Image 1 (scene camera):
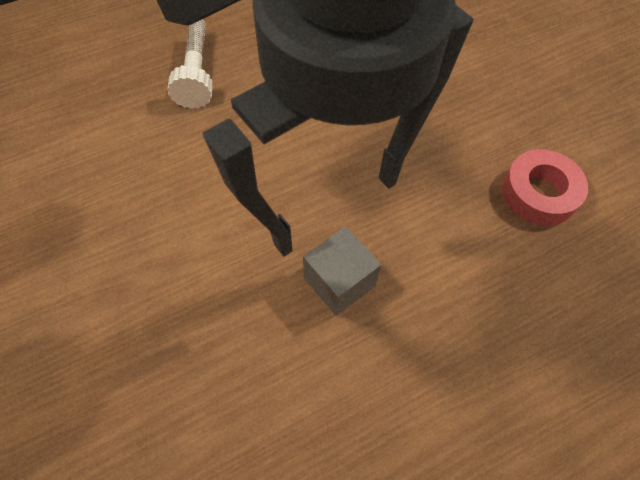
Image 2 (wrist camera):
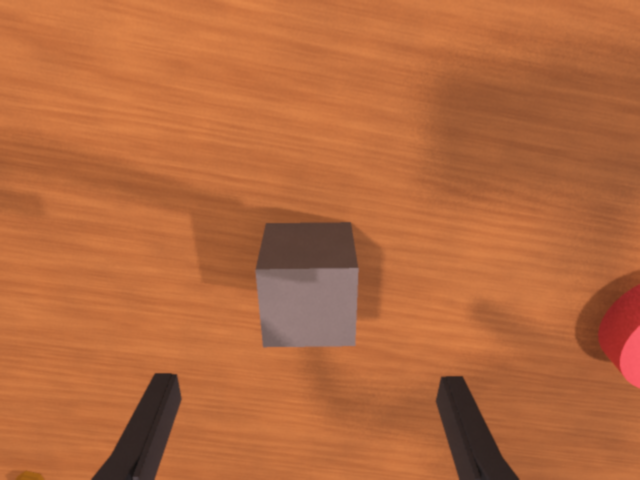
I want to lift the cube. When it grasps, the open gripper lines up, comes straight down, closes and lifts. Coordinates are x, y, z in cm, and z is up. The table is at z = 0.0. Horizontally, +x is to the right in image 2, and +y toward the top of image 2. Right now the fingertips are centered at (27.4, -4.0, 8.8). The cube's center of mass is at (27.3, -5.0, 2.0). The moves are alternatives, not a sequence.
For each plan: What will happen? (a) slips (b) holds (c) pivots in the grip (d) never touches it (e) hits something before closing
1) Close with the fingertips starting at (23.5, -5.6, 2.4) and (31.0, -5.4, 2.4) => b
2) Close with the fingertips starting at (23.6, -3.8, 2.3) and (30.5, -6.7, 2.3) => b
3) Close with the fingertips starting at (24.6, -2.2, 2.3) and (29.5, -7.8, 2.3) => b
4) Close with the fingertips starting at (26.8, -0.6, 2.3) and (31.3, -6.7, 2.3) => a
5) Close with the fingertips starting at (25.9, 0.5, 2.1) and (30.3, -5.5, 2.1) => a
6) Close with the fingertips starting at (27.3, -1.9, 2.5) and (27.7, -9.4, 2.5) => b
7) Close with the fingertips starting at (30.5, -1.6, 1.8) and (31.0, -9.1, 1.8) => d
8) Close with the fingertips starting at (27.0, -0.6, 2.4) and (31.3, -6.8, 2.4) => a
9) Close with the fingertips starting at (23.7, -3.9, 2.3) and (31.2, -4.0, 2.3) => b
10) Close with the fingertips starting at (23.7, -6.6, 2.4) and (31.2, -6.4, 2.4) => b
